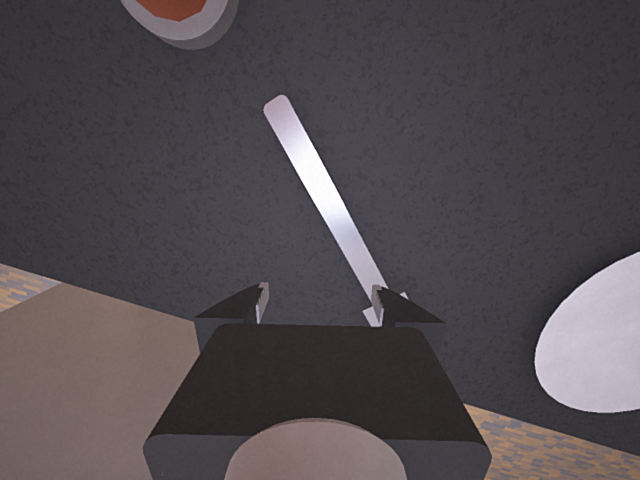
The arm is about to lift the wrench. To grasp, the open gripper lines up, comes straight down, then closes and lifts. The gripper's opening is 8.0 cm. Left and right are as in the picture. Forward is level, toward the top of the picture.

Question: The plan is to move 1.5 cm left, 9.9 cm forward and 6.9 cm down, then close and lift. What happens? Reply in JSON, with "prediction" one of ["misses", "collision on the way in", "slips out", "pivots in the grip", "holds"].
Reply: {"prediction": "pivots in the grip"}

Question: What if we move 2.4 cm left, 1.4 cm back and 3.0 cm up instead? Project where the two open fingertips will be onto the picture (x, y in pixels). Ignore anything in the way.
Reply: [225, 331] and [343, 334]

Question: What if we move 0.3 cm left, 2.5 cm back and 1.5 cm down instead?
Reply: [271, 306] and [362, 308]

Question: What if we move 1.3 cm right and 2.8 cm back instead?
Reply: [286, 320] and [384, 322]

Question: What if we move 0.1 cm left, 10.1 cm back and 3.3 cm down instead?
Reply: [281, 357] and [357, 358]

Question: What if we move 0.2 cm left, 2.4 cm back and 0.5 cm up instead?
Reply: [267, 319] and [368, 321]

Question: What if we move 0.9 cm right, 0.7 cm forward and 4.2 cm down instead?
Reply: [287, 260] and [372, 262]

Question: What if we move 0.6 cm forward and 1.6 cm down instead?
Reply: [272, 273] and [368, 275]

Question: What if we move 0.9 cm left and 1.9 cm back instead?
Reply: [258, 310] and [357, 312]
